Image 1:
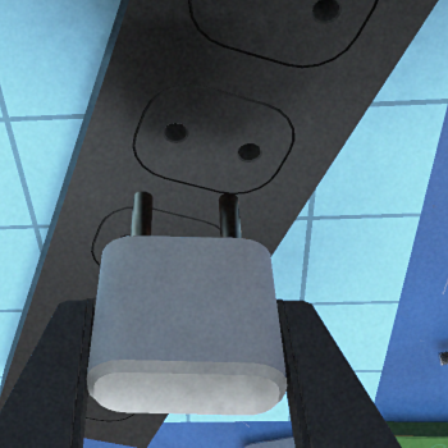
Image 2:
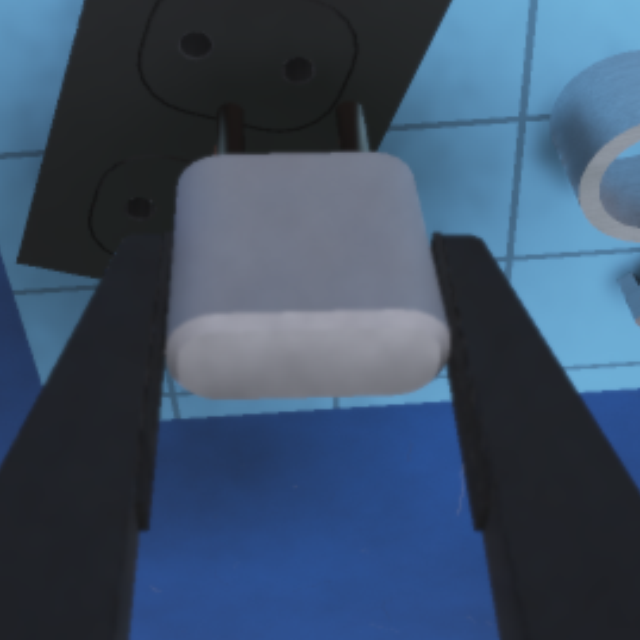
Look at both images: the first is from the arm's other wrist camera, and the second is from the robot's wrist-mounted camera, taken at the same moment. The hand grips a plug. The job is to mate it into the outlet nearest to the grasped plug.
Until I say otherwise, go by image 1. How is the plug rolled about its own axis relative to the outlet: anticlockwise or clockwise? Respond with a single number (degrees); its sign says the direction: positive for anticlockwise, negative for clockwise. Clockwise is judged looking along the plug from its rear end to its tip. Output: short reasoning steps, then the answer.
Across its tip, its midline runs from (134, 196) to (237, 198)
Matched to the outlet, that would run from (136, 184) to (234, 209)
So it's rolled about 18° anticlockwise
=> +18

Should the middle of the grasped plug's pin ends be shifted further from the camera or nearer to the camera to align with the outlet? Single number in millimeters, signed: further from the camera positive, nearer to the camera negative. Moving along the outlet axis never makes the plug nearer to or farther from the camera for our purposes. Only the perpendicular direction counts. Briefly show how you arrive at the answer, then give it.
Image 1: tip at (185, 197), outlet at (213, 143)
Image 2: tip at (289, 110), outlet at (247, 58)
Let g be the gap along the axis, d the offset away from image 1's camera, and s the offset to the right in image 1
s ≈ -6.7 mm
In image 1 it looks 11.8 mm out along the axis: 0.64 g + 0.77 d + 0.02 s = 11.8
In image 2 it looks 8.4 mm out along the axis: 0.58 g - 0.81 d + 0.05 s = 8.4
Solving: g = 17.0 mm, d = 1.4 mm
=> -1.4

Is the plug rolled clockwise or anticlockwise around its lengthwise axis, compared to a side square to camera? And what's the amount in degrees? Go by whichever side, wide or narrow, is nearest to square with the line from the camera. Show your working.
Across its tip, its midline runs from (134, 196) to (237, 198)
Square to the camera, that would run from (134, 197) to (237, 197)
So it's rolled about 1° clockwise
=> 1 degree clockwise

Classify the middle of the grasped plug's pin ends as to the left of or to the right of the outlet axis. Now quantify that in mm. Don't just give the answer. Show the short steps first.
Tip at (185, 197), outlet at (213, 143)
Gap along the axis ≈ 17.0 mm
Pushed straight in, it lands at (185, 148)
Its miss has a component of 27.7 px to the left
Scale that way ≈ 4.13 px/mm
Offset = 27.7 / 4.13 = 6.7 mm
=> 6.7 mm left
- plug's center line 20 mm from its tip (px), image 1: (185, 267)
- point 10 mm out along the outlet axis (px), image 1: (214, 170)
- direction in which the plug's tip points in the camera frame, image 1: [0.03, -0.63, 0.77]
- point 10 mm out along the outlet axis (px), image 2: (248, 93)
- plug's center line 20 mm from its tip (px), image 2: (296, 198)
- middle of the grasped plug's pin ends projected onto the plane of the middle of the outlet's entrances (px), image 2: (285, 49)
